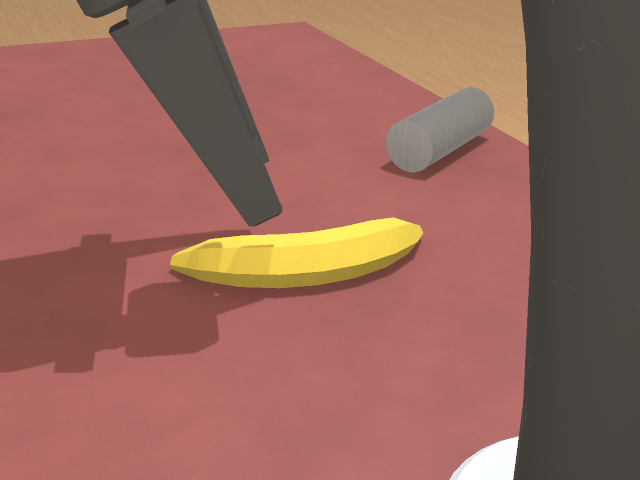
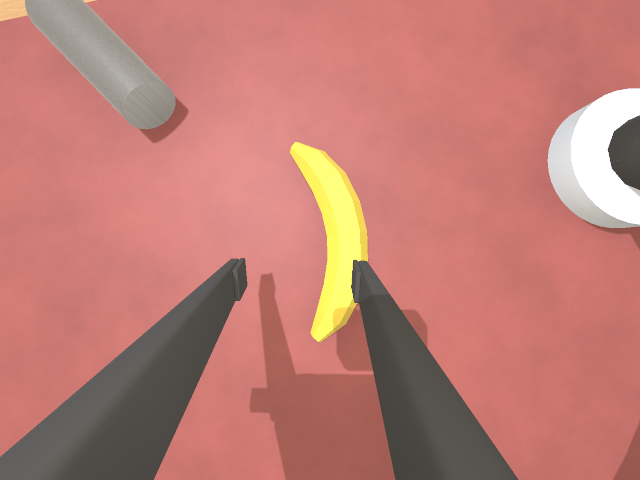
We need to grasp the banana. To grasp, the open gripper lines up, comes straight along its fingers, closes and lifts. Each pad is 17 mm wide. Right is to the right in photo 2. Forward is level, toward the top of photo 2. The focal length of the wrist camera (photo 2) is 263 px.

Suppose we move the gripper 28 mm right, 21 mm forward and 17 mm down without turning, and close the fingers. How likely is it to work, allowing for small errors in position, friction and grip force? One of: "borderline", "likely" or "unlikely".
borderline
